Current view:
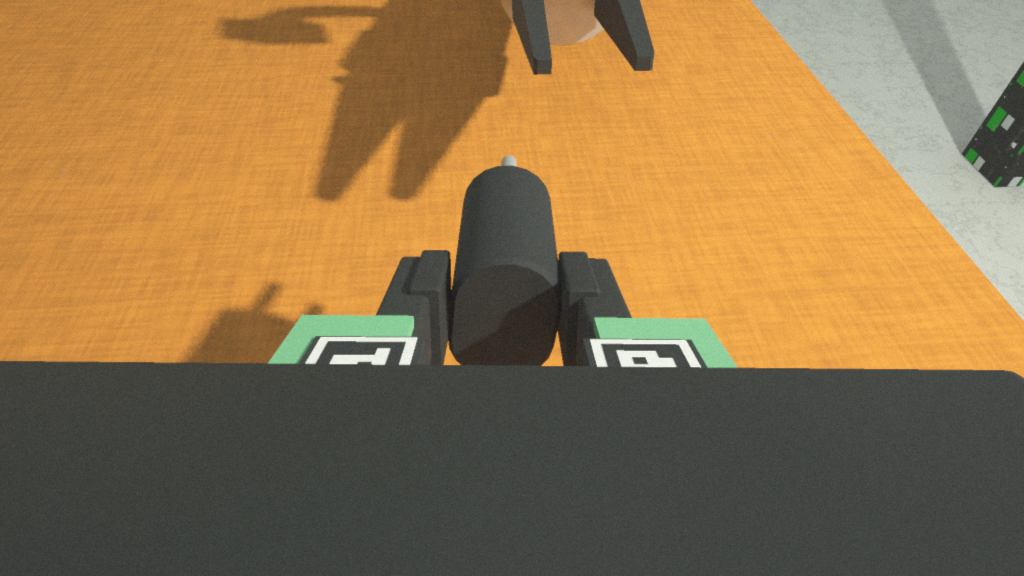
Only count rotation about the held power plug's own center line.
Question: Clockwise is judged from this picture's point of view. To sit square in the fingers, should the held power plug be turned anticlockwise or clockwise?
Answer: anticlockwise
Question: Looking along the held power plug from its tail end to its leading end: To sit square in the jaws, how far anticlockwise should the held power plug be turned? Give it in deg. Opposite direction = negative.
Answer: +6
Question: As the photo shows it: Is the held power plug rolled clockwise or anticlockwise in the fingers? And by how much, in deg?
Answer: clockwise, 6 degrees
